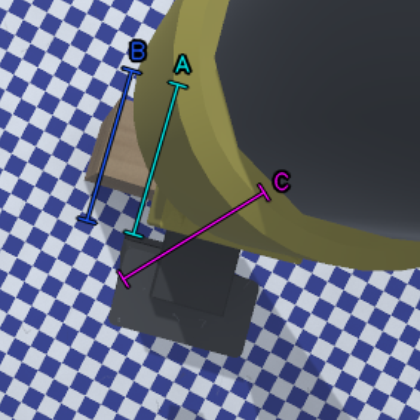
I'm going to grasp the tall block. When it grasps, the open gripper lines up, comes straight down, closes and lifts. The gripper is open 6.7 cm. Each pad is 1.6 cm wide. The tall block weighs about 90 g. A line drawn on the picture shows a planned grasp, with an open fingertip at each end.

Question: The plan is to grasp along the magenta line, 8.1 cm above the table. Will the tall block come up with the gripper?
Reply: No.
